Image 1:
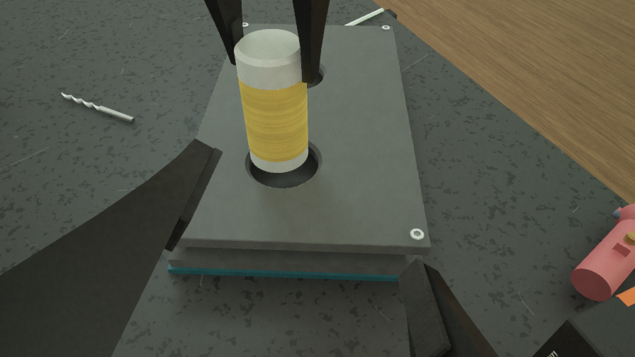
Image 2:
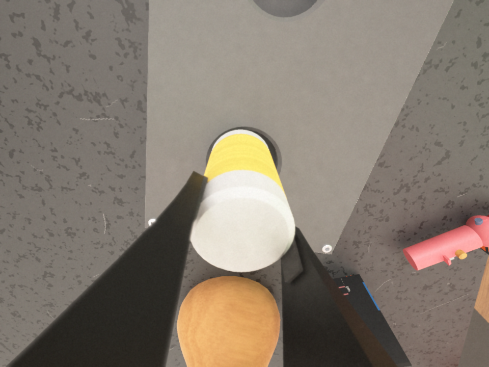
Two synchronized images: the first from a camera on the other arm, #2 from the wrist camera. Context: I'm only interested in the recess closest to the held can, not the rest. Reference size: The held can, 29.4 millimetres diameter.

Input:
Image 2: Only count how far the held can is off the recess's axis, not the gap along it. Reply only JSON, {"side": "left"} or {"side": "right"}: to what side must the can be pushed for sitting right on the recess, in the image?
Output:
{"side": "right"}
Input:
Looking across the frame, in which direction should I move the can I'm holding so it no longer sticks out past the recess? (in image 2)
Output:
To the right.
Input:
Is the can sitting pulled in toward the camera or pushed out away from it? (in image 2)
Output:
Pulled in toward the camera, 4.0 mm.
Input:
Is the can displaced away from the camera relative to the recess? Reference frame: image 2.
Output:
No
